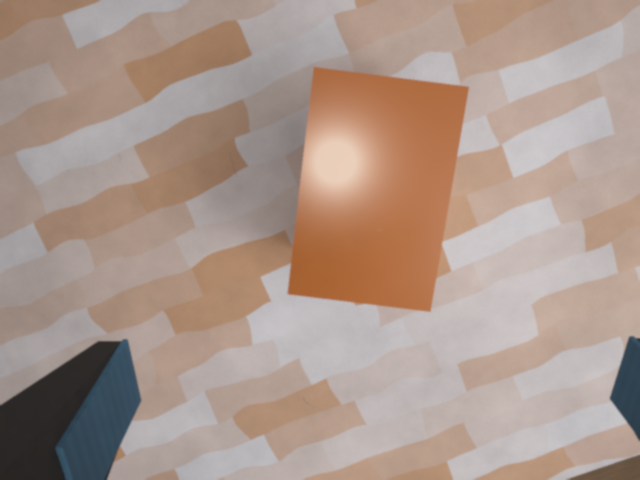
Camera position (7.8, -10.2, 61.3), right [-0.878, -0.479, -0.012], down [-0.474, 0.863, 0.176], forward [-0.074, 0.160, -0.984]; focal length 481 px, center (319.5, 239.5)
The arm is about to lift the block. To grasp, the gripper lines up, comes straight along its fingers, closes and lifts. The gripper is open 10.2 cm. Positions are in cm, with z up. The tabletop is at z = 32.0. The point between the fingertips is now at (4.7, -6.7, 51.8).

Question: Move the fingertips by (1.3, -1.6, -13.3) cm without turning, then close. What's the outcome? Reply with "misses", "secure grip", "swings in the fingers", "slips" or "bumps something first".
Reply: secure grip
